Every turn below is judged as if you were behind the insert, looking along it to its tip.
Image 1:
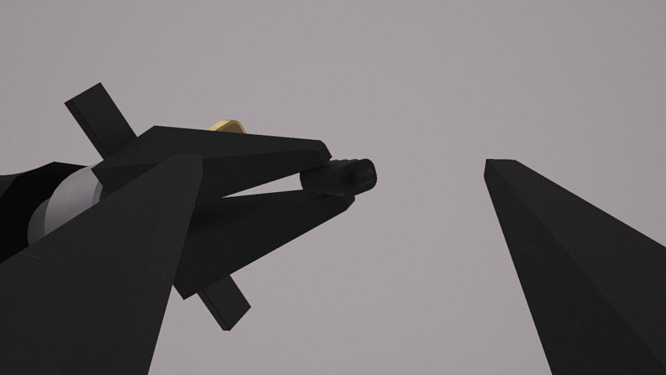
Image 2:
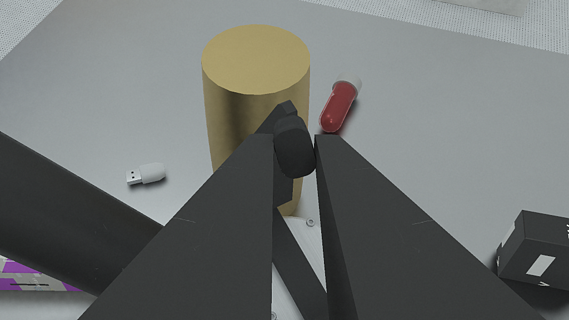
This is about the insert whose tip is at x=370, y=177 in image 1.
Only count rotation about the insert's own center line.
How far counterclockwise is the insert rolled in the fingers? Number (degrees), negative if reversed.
17
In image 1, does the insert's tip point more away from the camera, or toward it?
Toward
